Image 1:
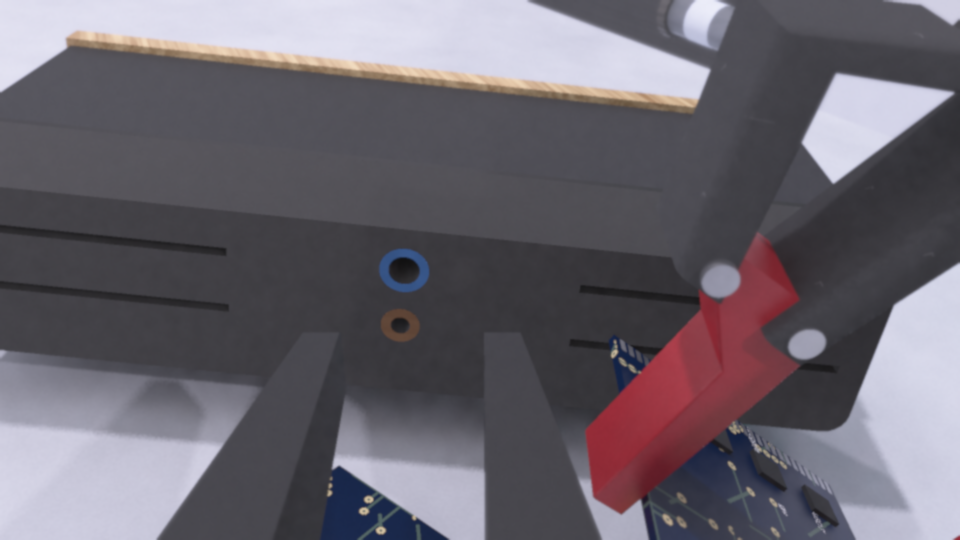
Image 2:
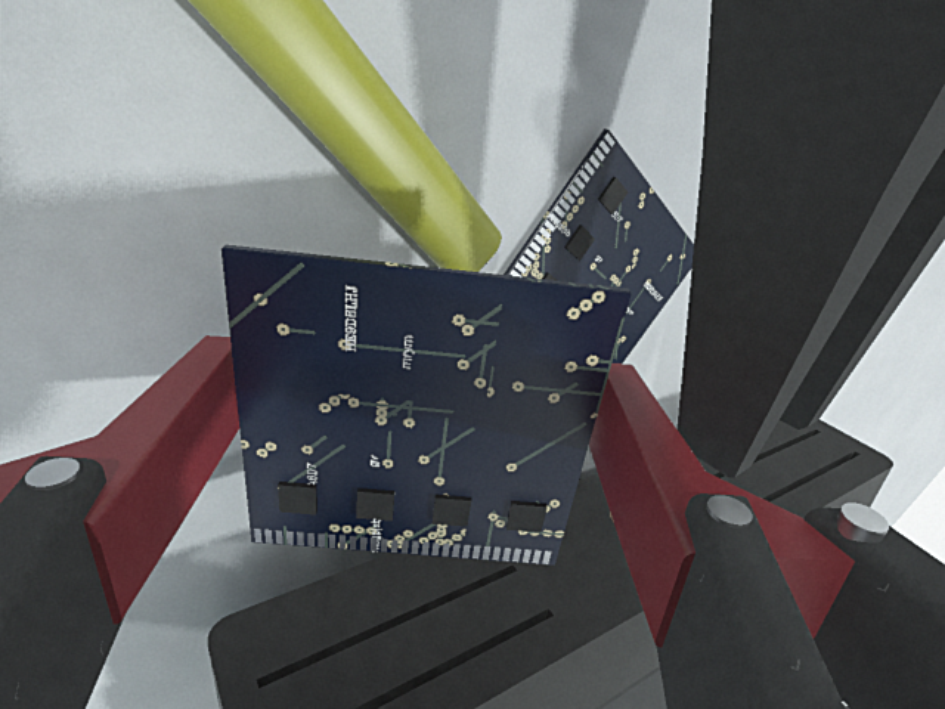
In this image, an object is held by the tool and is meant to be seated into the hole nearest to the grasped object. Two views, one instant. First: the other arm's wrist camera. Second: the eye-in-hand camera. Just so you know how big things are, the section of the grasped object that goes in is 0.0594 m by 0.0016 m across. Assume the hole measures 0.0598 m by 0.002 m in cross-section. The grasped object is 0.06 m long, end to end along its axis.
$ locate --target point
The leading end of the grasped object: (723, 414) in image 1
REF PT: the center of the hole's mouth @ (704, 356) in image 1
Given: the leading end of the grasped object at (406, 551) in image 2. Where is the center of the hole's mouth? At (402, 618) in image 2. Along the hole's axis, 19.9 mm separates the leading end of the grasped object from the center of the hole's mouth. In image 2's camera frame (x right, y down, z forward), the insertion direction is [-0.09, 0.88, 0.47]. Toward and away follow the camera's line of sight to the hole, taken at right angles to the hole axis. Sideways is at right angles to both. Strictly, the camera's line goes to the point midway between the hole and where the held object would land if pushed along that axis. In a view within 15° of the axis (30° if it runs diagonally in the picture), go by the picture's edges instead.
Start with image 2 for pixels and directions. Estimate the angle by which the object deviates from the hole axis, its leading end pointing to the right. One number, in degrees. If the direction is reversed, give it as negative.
-1.3

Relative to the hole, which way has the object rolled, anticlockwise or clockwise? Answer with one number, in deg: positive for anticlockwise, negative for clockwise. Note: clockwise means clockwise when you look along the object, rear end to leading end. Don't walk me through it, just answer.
-31.2

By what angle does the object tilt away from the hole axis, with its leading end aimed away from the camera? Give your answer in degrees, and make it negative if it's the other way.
2.2

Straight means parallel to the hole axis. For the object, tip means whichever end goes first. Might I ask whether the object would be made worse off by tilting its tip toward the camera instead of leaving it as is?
No

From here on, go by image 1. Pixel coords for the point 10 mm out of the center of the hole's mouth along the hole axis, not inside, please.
(713, 384)

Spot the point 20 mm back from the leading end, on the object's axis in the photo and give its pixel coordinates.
(748, 482)

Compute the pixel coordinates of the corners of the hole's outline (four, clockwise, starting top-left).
(572, 339), (837, 365), (834, 373), (571, 346)

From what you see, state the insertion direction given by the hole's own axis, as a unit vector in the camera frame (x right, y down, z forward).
[0.02, -0.50, 0.86]

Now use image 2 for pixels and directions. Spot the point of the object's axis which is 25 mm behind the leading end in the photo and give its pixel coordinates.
(414, 453)

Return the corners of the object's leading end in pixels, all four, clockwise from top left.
(259, 536), (548, 558), (549, 565), (256, 543)

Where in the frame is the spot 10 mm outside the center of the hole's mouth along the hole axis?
(403, 586)

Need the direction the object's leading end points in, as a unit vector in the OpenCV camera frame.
[-0.12, 0.86, 0.50]

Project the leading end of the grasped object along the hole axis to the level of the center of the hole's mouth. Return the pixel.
(402, 618)

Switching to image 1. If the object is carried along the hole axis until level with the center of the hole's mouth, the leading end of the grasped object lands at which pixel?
(704, 356)
